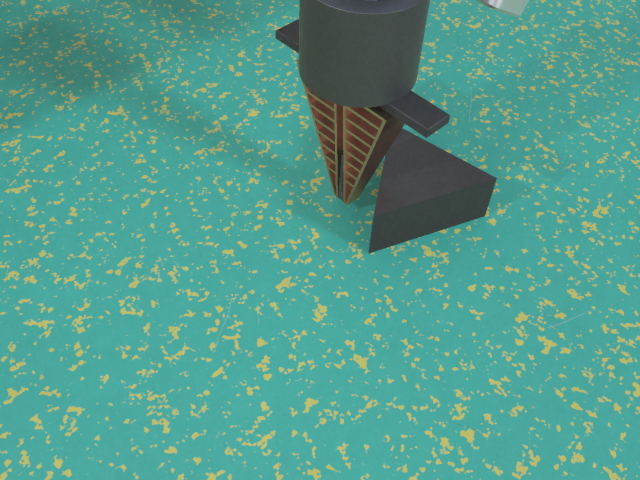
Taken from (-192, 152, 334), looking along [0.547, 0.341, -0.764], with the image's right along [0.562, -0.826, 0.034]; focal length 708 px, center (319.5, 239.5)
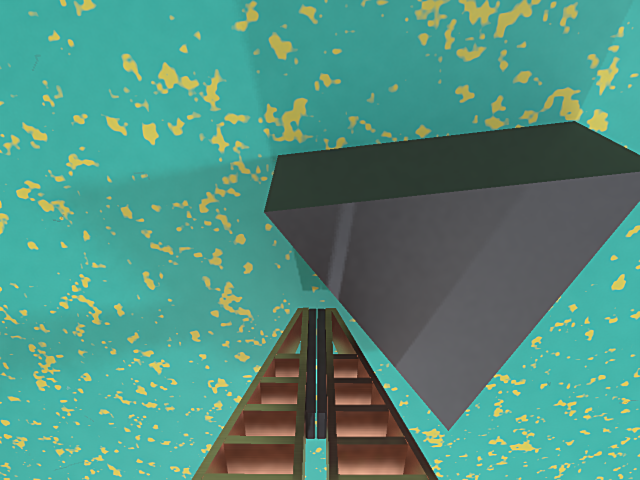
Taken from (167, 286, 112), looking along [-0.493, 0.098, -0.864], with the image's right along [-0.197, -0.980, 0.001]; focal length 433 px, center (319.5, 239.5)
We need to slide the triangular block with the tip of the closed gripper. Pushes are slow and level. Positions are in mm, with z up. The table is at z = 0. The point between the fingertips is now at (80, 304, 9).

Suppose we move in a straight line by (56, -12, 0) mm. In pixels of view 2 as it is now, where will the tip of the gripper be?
(319, 141)

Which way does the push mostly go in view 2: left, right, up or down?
up

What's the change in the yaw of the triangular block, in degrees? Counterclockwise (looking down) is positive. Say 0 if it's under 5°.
-28
